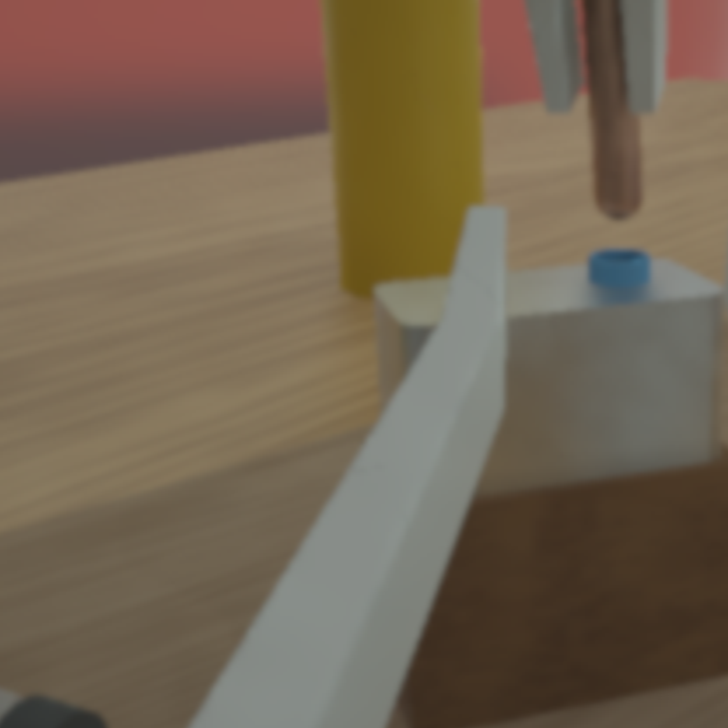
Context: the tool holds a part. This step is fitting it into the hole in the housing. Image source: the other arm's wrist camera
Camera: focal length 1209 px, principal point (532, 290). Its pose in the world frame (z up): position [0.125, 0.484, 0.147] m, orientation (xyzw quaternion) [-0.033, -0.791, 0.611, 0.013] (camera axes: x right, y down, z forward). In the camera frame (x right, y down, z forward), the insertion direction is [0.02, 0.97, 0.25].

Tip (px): (620, 219)
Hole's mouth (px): (619, 255)
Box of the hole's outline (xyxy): [594, 249, 644, 260]
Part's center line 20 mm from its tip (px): (614, 122)
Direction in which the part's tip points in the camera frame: [0.08, 0.98, 0.21]
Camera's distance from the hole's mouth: 25.5 cm
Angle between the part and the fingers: 23.3°
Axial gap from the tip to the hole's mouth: 7.9 mm
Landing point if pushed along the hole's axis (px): (620, 257)
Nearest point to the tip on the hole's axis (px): (619, 218)
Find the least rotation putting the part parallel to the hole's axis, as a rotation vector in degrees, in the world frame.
[-3, -3, 0]
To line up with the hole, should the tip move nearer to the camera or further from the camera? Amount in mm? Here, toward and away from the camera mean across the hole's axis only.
Can't tell exactly from this view: somewhere between 4.0 mm nearer and 10.0 mm further. A closer look or another angle would help.
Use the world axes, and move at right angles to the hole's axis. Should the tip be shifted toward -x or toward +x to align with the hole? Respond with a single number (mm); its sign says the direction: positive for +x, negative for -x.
0.0
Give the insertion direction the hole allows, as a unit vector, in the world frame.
[0.00, 0.00, -1.00]
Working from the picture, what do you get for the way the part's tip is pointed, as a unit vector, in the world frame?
[-0.05, 0.05, -1.00]
